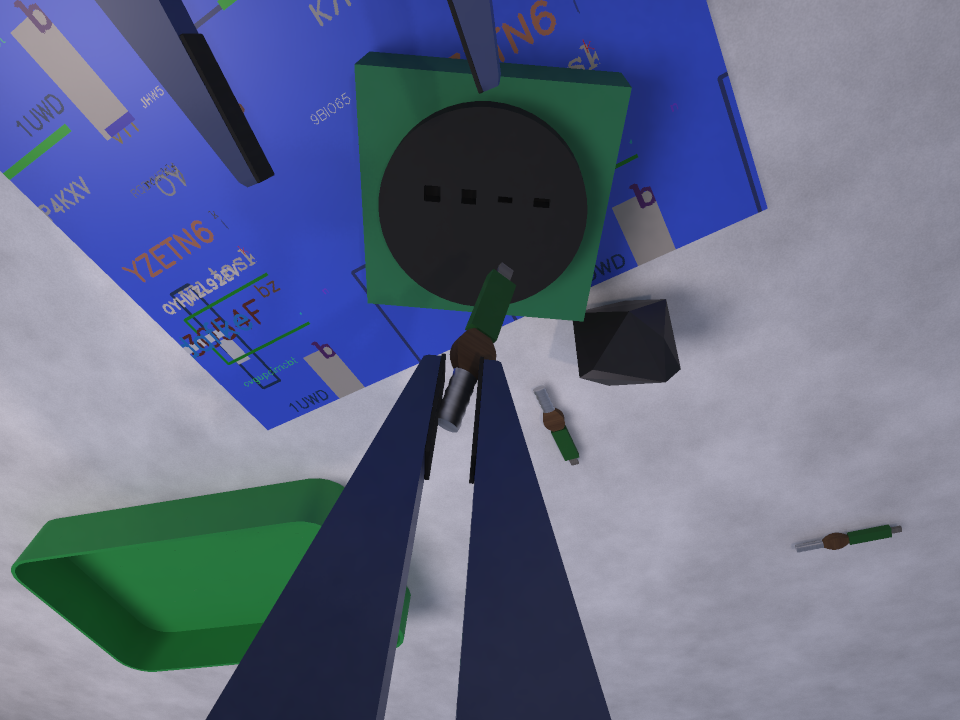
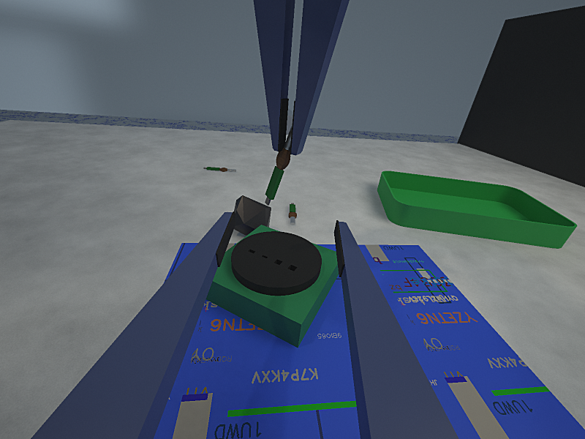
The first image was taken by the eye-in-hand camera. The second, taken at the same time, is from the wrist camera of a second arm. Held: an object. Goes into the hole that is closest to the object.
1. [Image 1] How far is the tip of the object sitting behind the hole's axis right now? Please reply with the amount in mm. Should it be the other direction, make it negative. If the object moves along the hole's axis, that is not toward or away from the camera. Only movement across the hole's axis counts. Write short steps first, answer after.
Image 1: leading end at (506, 267), hole at (505, 200)
Image 2: leading end at (266, 204), hole at (264, 256)
Let g be the gap along the axis, d the offset away from image 1's camera, and s the offset to the right in image 1
s ≈ 1.3 mm
In image 1 it looks 19.7 mm out along the axis: 0.36 g + 0.93 d - 0.01 s = 19.7
In image 2 it looks 40.3 mm out along the axis: 0.79 g + 0.54 d + 0.29 s = 40.3
Solving: g = 49.0 mm, d = 2.2 mm
Answer: 2.2

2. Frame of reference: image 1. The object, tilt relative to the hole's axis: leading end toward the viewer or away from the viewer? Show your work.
Leading end at (506, 267)
50 mm back along its center line: (459, 392)
If it were straight, that would be at (503, 367)
The difference has a component of 31.7 px away from the viewer
At about 3.26 px/mm, that's 31.7 / 3.26 = 9.7 mm
Its back end leans asin(9.7 / 50) = 11° that way, so its leading end points toward the viewer
Answer: Toward

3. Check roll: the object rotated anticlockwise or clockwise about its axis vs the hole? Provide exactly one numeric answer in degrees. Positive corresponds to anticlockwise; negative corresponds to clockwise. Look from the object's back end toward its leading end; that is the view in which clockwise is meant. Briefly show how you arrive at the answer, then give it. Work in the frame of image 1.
Across its leading end, its midline runs from (500, 263) to (512, 272)
Matched to the hole, that would run from (499, 266) to (513, 269)
So it's rolled about 32° clockwise
Answer: -32

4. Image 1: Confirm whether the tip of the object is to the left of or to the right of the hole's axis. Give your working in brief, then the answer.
Leading end at (506, 267), hole at (505, 200)
Gap along the axis ≈ 49.0 mm
Pushed straight in, it lands at (508, 205)
Its miss has a component of 3.4 px to the right
Scale that way ≈ 2.72 px/mm
Offset = 3.4 / 2.72 = 1.2 mm
Answer: Right

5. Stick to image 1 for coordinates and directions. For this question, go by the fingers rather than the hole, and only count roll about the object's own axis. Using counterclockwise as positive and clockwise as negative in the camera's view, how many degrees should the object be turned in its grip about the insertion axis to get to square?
+31°

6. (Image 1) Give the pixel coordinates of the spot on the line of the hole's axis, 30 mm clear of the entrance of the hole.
(503, 234)

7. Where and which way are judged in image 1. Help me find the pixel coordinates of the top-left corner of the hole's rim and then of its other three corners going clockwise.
(498, 196), (512, 197), (512, 203), (498, 202)

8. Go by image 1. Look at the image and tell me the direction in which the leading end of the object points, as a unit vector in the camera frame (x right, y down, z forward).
[0.26, -0.72, 0.64]

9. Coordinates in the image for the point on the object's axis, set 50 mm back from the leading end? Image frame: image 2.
(289, 141)

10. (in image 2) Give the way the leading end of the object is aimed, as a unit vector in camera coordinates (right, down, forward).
[-0.36, 0.86, 0.38]

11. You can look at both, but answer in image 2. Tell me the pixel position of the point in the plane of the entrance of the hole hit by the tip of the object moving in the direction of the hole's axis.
(264, 254)

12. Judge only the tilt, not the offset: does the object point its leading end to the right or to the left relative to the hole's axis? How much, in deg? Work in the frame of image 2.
Left, 16°
